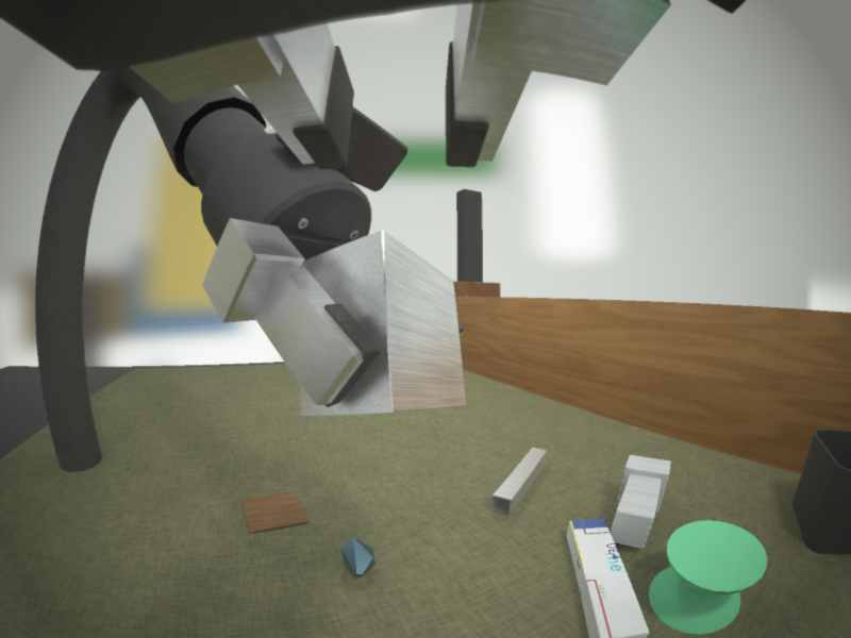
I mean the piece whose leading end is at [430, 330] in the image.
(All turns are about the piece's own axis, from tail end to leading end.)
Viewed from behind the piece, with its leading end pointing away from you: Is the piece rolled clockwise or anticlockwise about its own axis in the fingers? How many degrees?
14.5° anticlockwise
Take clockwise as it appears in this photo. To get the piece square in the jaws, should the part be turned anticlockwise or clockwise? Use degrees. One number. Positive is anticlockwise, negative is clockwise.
14.5
